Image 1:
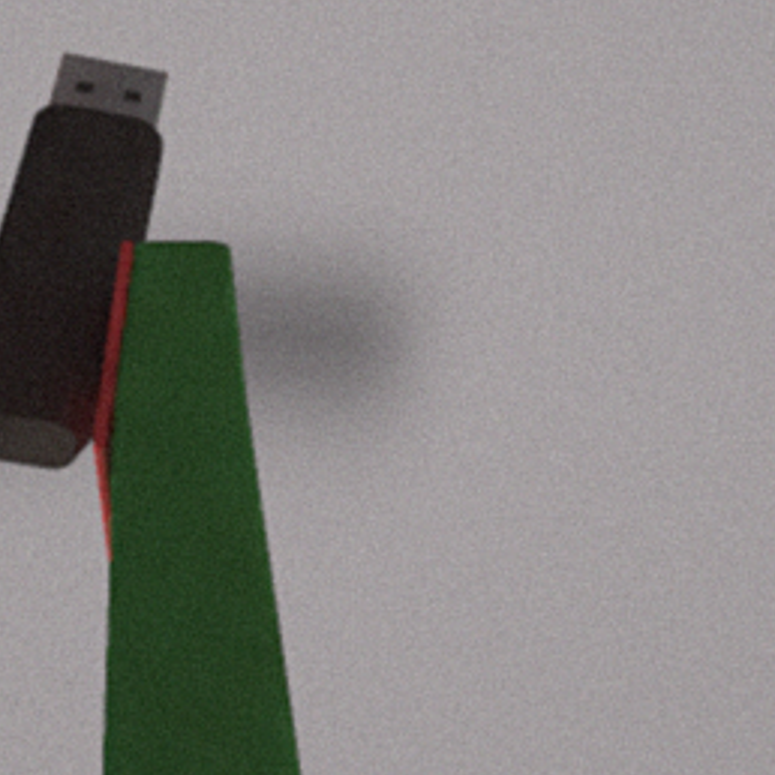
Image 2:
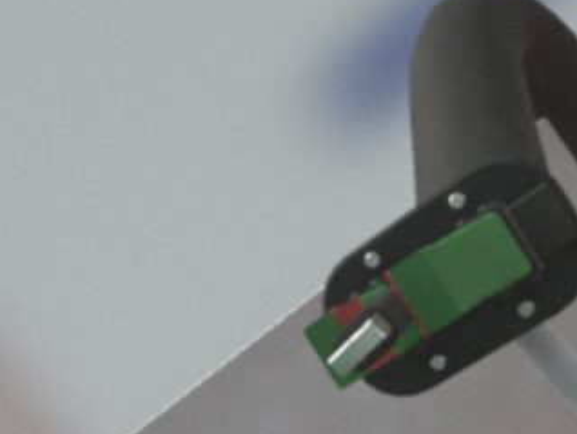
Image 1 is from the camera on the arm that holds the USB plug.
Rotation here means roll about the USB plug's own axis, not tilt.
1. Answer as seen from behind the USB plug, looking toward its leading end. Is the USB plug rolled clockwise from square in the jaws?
yes
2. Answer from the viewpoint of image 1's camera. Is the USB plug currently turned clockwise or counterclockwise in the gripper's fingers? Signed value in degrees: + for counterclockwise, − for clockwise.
-11.1
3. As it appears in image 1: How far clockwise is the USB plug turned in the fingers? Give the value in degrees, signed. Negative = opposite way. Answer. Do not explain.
11.1
